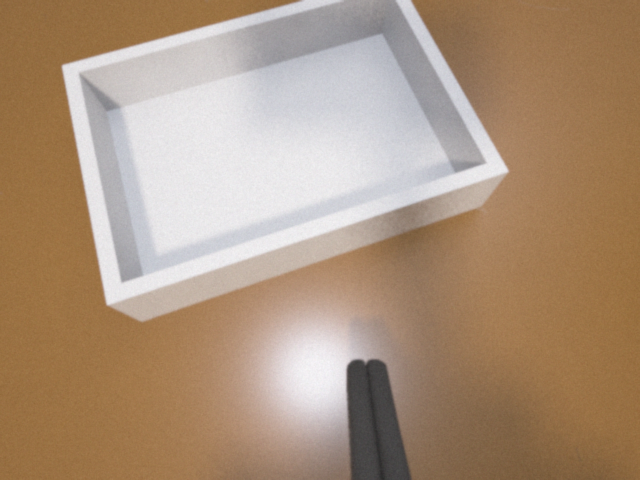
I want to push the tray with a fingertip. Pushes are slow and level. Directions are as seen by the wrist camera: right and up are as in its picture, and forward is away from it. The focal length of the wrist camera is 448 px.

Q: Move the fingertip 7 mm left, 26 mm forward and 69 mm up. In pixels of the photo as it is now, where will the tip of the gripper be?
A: (333, 107)

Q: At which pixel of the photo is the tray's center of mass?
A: (278, 144)

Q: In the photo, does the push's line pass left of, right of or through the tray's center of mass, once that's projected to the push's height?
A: Right of it

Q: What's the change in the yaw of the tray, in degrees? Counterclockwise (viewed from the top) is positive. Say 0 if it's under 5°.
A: 26
